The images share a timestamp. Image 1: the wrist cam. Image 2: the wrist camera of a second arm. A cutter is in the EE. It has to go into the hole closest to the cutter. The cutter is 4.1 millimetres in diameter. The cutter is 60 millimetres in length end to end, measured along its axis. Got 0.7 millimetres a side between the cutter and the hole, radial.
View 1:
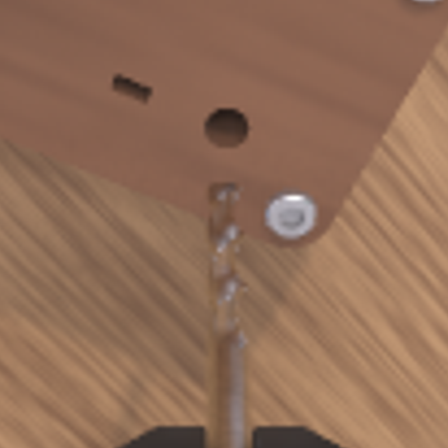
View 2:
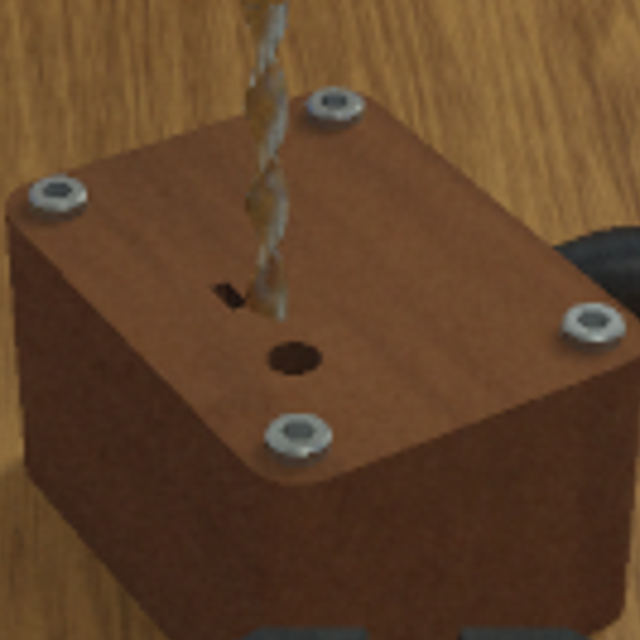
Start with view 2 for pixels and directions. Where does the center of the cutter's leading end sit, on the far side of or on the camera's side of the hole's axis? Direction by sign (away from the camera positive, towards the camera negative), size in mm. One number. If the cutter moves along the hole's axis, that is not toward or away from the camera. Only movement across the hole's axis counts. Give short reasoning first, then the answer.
View 2: leading end at [268, 311], hole at [294, 358]
View 1: leading end at [224, 189], hole at [226, 128]
Let g be the gap along the axis, d the offset away from view 2's camera, and s the offset to the right in view 2
s ≈ -2.4 mm
In view 2 it looks 4.4 mm out along the axis: 0.81 g + 0.59 d = 4.4
In view 1 it looks 7.0 mm out along the axis: 0.46 g - 0.75 d - 0.48 s = 7.0
Solving: g = 7.7 mm, d = -3.1 mm
Answer: -3.1

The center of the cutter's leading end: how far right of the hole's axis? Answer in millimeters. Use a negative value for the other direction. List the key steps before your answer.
Leading end at [268, 311], hole at [294, 358]
Gap along the axis ≈ 7.7 mm
Pushed straight in, it lands at [269, 377]
Its miss has a component of 25.2 px left
Scale that way ≈ 10.36 px/mm
Offset = 25.2 / 10.36 = 2.4 mm
Answer: -2.4

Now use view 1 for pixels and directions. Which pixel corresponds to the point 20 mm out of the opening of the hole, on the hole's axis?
[228, 213]

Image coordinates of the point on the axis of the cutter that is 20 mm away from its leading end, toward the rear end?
[226, 282]

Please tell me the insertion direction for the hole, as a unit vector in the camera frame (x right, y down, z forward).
[0.00, -0.60, 0.80]

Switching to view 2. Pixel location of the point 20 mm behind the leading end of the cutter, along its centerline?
[266, 130]

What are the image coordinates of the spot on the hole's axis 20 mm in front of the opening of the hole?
[293, 184]

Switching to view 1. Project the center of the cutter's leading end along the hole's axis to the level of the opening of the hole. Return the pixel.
[224, 157]
